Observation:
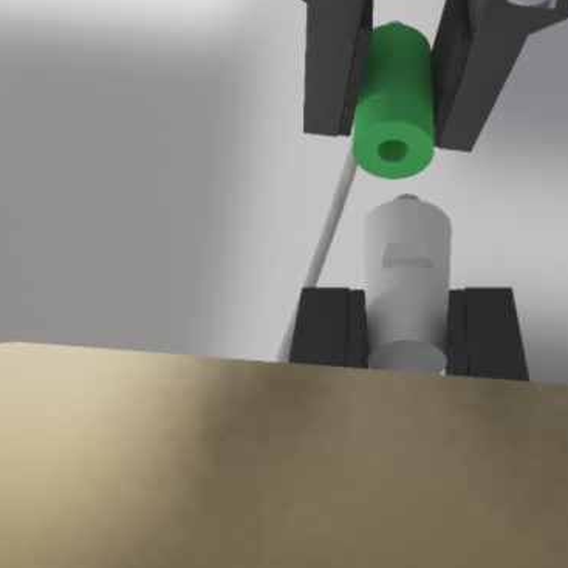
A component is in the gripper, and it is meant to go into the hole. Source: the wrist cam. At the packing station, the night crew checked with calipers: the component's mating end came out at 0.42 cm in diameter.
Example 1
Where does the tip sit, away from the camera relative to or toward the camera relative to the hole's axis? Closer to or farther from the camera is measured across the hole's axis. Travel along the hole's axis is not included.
toward
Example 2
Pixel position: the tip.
(406, 203)
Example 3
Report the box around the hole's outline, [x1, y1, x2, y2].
[377, 139, 409, 162]
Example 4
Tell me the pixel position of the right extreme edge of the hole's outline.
(409, 151)
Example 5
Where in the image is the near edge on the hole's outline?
(393, 139)
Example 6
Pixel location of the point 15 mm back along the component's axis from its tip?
(407, 291)
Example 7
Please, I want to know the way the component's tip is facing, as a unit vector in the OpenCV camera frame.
[-0.01, -0.70, 0.71]
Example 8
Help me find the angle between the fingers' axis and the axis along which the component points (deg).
0.0
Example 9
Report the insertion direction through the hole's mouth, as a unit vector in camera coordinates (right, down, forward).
[-0.01, -0.70, 0.71]
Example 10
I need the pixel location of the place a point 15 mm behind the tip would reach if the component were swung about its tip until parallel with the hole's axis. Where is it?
(407, 291)
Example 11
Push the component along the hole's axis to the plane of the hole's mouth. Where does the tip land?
(406, 140)
